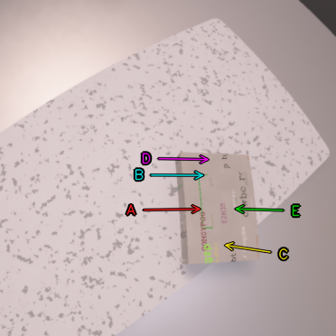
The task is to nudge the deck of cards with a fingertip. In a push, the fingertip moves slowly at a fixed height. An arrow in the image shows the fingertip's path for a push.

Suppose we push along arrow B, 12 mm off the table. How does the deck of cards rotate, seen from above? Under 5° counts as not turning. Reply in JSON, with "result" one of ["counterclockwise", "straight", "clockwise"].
{"result": "clockwise"}
